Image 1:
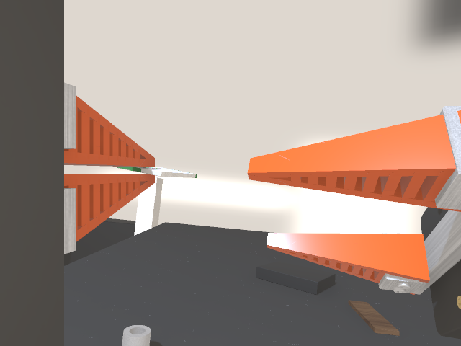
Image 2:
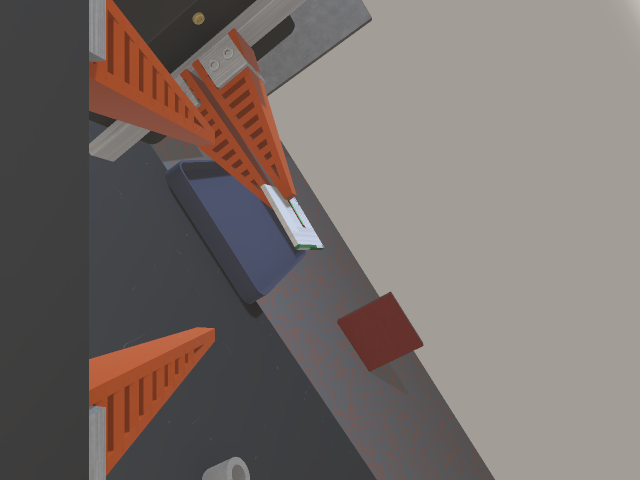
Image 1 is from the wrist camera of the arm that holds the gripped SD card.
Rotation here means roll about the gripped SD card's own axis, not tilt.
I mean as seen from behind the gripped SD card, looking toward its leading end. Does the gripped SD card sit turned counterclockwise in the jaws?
no

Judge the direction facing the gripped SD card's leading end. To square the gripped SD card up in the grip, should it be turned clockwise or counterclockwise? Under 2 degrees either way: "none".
clockwise

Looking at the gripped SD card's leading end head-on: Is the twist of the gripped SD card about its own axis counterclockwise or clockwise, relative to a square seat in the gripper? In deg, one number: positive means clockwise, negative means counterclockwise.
-9

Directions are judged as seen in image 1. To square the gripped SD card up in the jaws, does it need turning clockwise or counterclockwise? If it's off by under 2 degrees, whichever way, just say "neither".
counterclockwise
